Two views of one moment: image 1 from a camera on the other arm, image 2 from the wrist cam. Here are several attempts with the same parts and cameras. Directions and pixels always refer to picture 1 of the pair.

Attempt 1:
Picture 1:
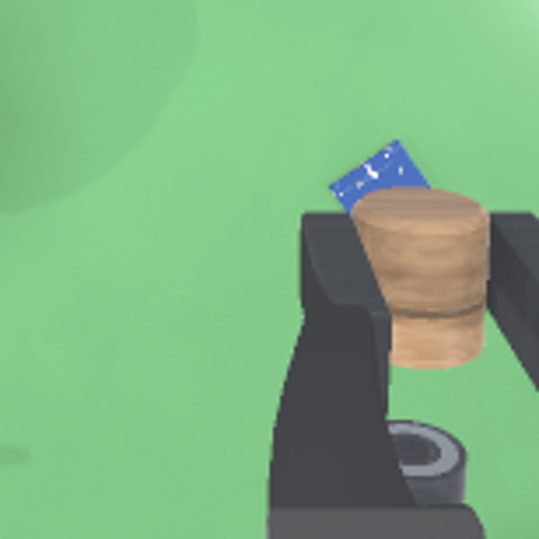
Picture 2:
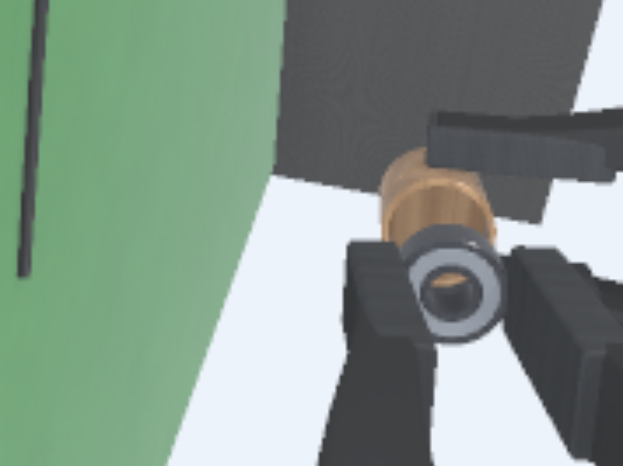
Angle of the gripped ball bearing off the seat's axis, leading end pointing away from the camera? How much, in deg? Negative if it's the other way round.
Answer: 0.0
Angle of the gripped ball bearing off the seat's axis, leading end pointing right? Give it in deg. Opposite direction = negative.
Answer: -0.1
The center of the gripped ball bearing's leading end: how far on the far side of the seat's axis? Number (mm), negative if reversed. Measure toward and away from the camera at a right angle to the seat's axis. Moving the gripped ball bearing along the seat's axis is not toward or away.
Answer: -0.2
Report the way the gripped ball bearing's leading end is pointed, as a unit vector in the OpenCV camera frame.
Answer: [0.00, -0.99, -0.17]

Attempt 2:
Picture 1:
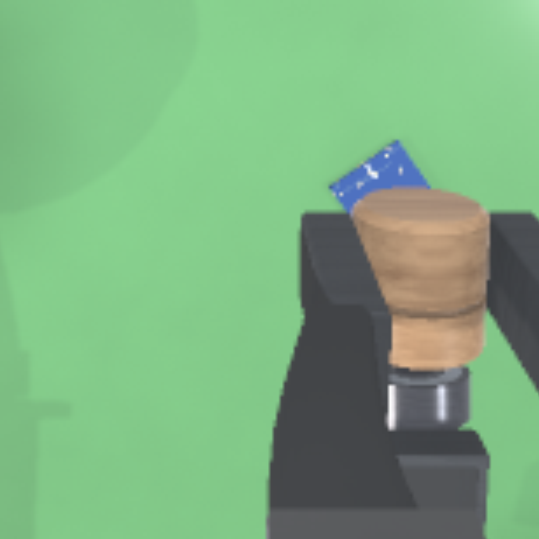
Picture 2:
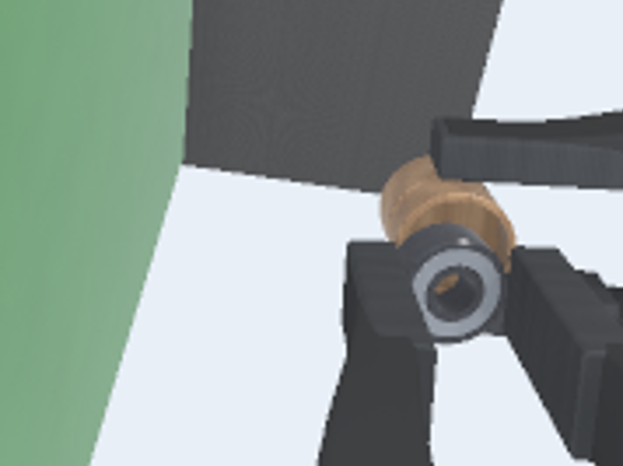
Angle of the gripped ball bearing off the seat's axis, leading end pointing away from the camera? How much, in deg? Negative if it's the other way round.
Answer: 8.2
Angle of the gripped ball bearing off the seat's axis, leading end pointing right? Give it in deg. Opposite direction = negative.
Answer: -3.1
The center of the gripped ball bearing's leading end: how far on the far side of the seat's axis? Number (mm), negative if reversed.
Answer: 4.6
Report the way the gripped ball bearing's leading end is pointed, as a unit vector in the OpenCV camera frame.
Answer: [-0.02, -1.00, -0.02]

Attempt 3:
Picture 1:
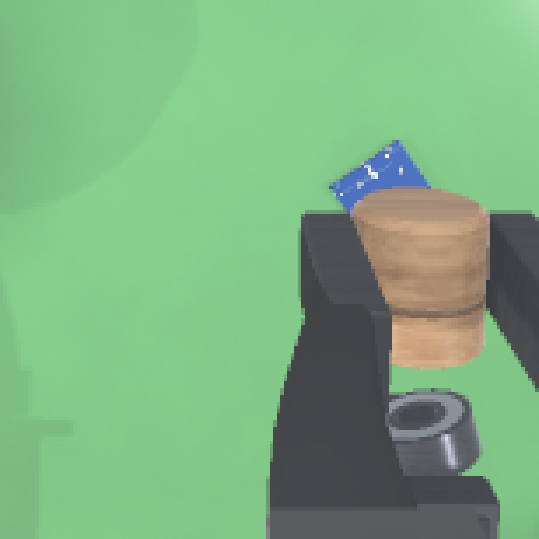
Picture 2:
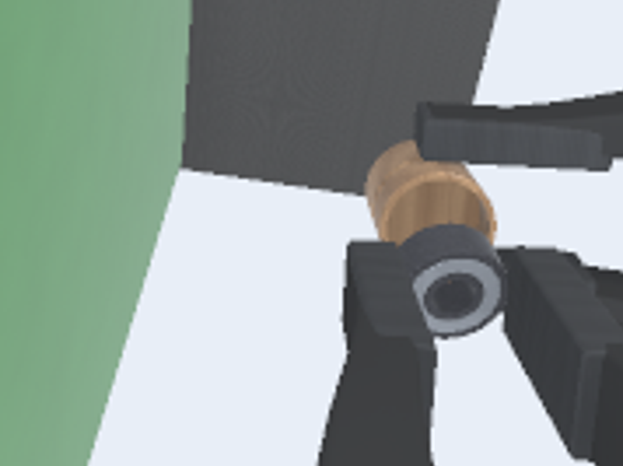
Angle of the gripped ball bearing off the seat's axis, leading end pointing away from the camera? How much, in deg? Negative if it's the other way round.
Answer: 1.6
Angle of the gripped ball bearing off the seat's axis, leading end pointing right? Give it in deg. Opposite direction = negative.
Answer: -15.9
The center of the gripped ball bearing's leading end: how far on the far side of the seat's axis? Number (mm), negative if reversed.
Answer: 2.3
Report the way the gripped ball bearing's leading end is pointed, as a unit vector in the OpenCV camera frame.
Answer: [-0.26, -0.96, -0.07]

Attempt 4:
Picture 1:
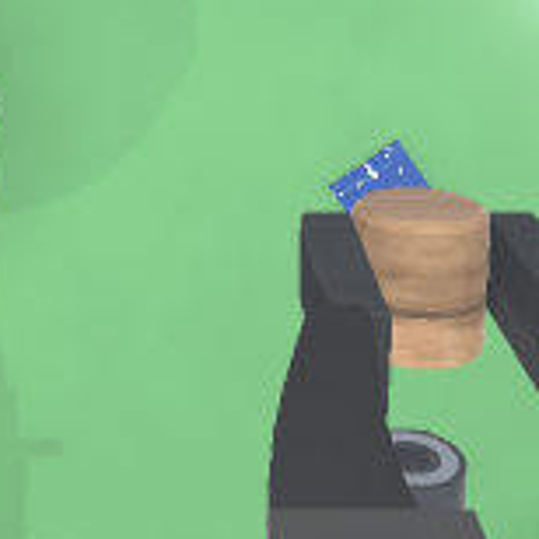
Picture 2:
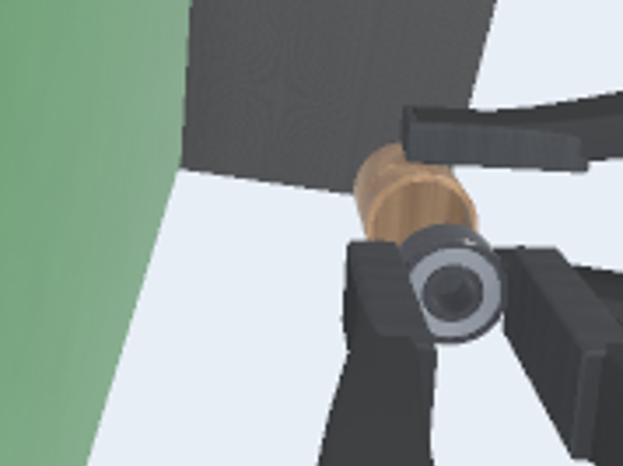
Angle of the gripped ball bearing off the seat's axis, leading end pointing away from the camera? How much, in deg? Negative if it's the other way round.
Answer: 0.0
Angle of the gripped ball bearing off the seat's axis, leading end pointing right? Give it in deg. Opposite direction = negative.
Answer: 0.0
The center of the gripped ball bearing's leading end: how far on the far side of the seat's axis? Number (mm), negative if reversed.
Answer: 0.0
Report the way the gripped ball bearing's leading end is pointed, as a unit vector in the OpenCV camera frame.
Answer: [0.00, -0.99, -0.17]

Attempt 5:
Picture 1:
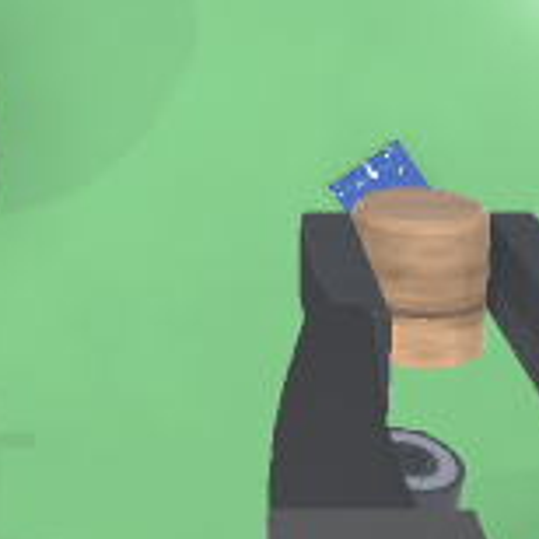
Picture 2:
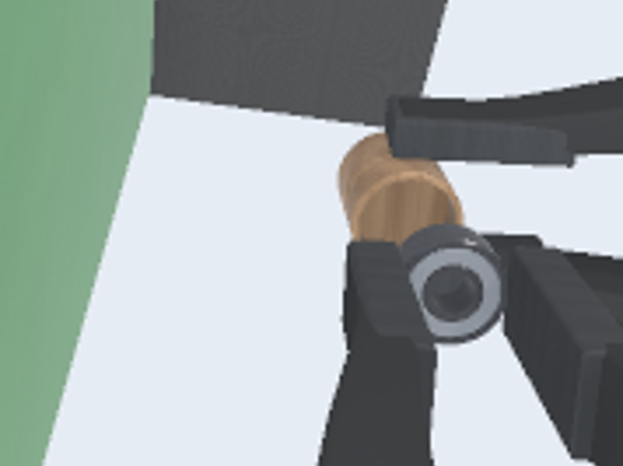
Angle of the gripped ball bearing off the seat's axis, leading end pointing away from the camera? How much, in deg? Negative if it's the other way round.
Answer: -1.0
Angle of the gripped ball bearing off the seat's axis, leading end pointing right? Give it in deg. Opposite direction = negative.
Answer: 5.7
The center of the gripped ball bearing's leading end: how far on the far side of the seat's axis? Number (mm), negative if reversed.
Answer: -2.5
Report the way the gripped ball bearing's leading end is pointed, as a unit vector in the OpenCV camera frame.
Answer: [0.09, -0.97, -0.21]

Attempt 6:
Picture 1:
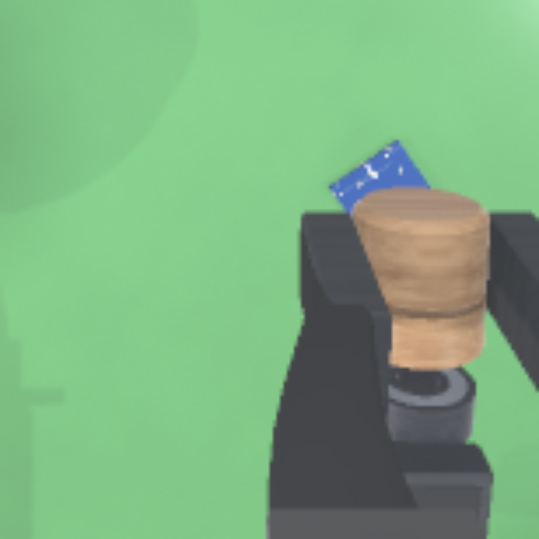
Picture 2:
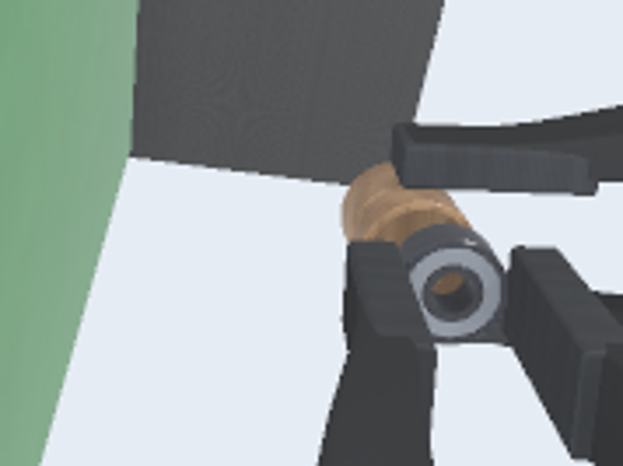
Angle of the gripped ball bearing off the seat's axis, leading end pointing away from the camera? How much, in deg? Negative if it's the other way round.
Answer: -3.1
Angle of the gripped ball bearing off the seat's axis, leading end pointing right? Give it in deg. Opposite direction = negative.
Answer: 1.9
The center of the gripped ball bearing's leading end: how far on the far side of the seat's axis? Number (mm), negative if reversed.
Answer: -2.8
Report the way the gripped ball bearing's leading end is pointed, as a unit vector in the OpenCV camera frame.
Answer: [0.02, -0.97, -0.23]
